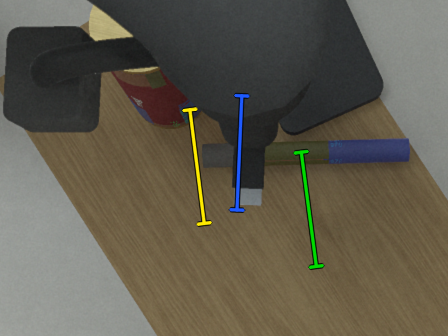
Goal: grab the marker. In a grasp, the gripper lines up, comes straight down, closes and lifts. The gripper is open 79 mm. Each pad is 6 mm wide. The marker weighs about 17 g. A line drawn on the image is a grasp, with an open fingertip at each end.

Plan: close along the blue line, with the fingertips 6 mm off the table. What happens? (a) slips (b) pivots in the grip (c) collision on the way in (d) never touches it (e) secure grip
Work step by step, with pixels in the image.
Open fingertips: [237, 209] and [241, 95]
Way in: clear.
The fingers overlap it by 11 mm from their tips.
Width at the pads: 15 mm
Once gripped, the pads press on it head-on.
Weight: about 17 g
Center of mass: [305, 152], 45 mm horizontally from the middle of where it's gripped
The pads can hold that.
Answer: e
